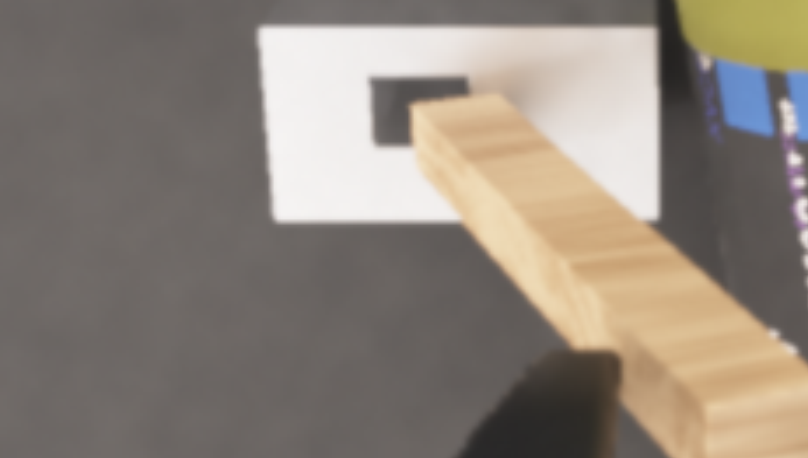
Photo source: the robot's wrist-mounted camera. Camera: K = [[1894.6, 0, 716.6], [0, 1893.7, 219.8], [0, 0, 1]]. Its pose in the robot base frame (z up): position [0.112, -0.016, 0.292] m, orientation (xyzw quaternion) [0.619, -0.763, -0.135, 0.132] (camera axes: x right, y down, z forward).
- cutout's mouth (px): x=420, y=113
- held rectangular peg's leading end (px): x=456, y=130
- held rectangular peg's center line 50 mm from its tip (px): x=615, y=288
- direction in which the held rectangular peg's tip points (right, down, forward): [-0.40, -0.32, 0.86]
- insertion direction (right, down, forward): [-0.03, -0.37, 0.93]
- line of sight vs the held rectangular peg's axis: 23°
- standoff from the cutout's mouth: 2.0 mm
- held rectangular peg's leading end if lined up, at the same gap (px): x=418, y=118
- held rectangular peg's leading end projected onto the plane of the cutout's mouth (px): x=458, y=124
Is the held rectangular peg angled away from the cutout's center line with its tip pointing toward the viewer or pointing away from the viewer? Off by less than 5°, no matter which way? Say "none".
away
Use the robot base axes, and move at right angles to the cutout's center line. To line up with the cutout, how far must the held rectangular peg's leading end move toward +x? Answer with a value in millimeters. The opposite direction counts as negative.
2.2
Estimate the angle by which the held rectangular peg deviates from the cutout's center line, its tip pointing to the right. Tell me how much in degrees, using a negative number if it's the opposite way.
-20
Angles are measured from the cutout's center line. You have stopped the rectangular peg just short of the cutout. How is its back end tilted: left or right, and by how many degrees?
Right, 20°
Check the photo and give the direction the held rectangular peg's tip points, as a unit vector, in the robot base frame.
[0.06, 0.37, -0.93]
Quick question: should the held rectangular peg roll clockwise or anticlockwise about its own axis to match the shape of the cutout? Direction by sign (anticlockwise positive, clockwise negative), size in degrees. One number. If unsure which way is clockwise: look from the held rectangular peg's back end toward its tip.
-1
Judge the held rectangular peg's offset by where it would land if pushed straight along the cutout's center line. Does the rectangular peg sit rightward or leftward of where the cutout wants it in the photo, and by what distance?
Rightward, 4.3 mm
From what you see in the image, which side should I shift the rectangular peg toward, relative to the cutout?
The left
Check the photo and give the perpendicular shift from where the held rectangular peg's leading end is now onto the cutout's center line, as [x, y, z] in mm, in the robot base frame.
[2.2, 3.7, 0.0]
